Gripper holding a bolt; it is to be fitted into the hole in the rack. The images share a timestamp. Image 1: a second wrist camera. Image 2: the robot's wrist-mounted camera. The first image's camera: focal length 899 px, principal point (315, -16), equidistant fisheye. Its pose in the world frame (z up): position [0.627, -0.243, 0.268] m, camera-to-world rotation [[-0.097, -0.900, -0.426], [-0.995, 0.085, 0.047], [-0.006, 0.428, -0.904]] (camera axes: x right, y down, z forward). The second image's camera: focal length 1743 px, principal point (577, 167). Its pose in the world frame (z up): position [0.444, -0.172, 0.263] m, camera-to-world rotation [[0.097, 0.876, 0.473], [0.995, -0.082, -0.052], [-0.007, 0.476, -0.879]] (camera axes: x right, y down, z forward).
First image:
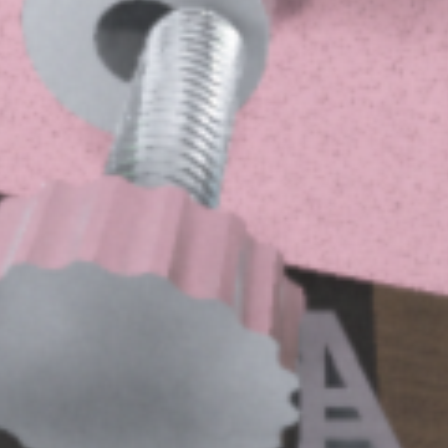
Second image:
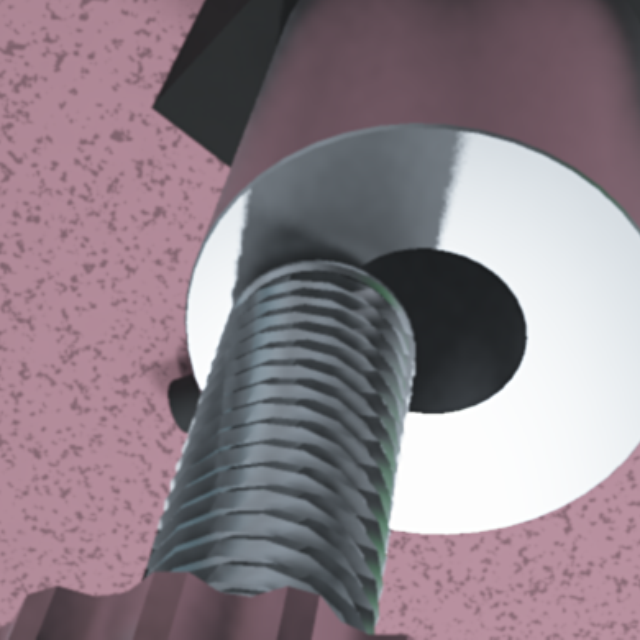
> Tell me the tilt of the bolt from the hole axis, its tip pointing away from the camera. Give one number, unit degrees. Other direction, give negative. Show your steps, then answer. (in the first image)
Tip at (196, 49)
50 mm back along its center line: (153, 222)
If it were straight, that would be at (157, 210)
The difference has a component of 12.4 px farther from the camera
At about 4.84 px/mm, that's 12.4 / 4.84 = 2.6 mm
Its back end leans asin(2.6 / 50) = 3° that way, so its tip points closer to the camera
So: -3
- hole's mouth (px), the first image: (144, 43)
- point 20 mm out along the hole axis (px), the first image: (125, 96)
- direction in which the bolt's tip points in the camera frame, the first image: [0.02, -0.47, 0.88]
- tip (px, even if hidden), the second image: (321, 339)
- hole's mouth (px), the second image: (427, 333)
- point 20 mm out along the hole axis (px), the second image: (410, 453)
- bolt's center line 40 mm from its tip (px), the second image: (262, 592)
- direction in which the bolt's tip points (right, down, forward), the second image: [-0.01, -0.43, 0.90]
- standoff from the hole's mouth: 1.6 mm
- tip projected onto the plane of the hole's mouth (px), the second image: (323, 330)
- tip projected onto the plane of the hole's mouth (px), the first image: (197, 45)
